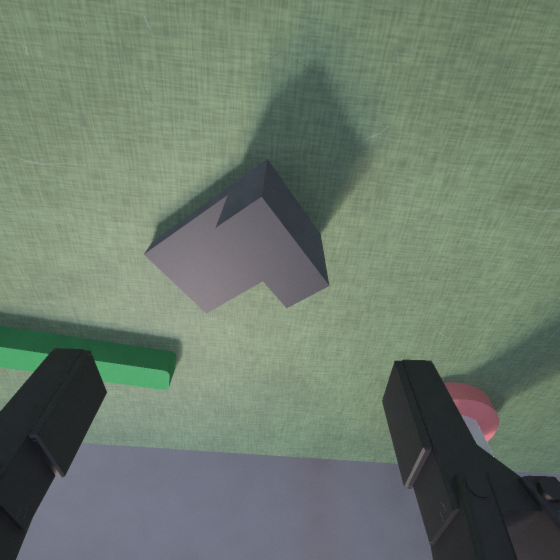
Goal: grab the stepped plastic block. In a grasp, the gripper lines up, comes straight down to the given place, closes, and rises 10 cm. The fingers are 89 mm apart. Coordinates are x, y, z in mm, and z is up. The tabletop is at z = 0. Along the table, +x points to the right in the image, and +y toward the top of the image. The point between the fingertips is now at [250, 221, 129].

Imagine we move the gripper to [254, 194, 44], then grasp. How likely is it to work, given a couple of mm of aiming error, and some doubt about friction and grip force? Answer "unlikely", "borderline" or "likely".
borderline

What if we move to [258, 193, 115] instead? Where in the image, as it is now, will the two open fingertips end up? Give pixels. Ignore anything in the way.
[157, 392] and [386, 399]

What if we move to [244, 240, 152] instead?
[7, 396] and [400, 408]

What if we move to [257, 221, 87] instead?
[163, 291] and [382, 298]

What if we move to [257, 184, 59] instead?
[192, 316] and [359, 321]
